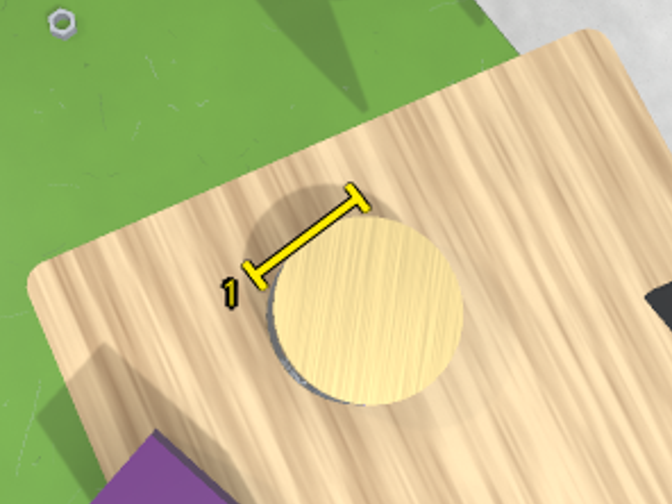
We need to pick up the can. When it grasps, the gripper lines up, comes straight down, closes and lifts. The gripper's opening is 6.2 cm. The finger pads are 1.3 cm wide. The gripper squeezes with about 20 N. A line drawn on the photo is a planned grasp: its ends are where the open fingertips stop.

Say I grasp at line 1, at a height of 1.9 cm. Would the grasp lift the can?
No
